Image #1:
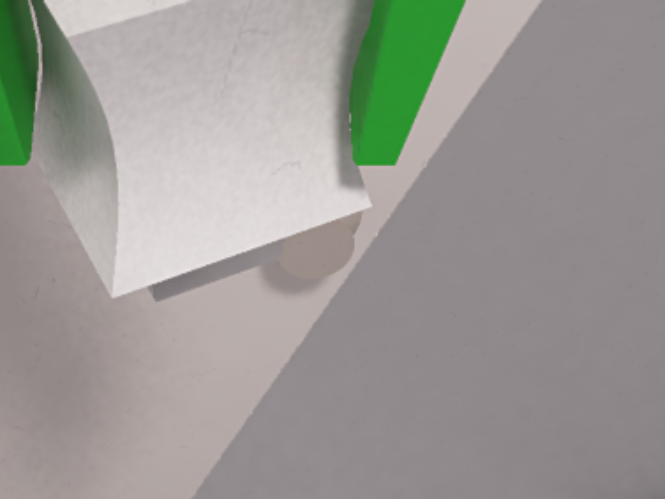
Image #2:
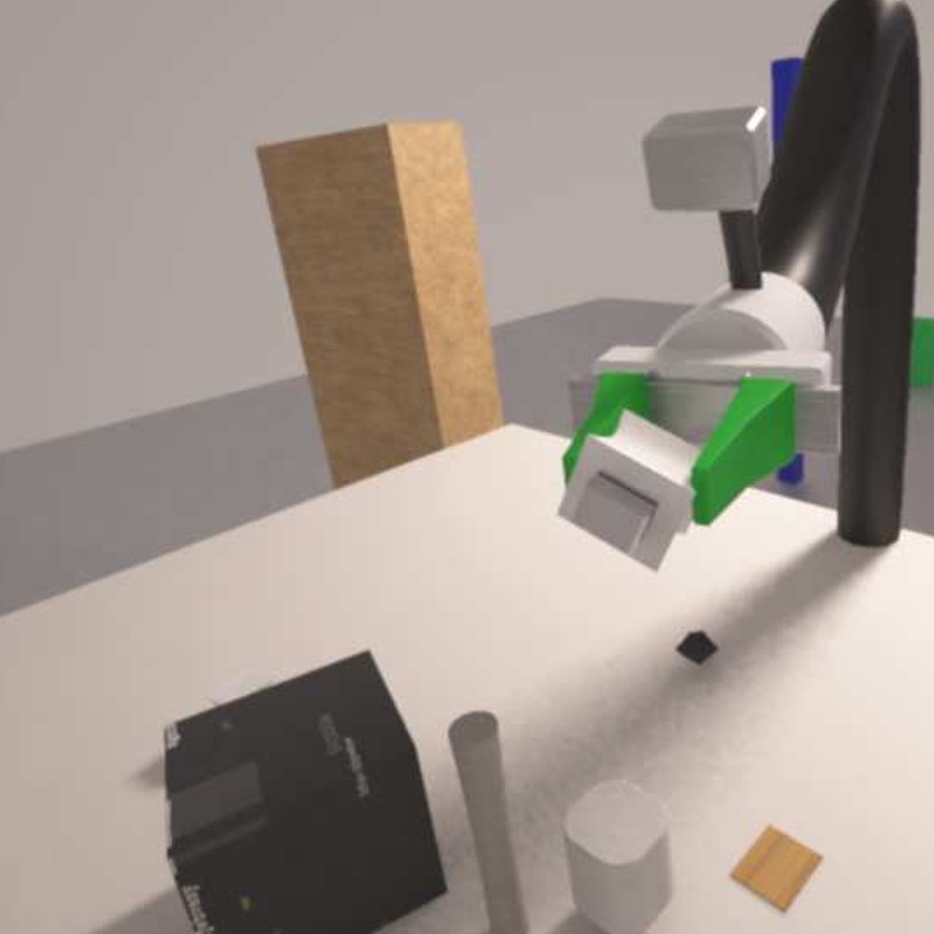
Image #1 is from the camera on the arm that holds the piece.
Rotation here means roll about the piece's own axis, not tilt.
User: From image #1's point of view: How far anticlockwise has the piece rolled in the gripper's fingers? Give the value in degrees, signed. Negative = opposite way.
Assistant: +25
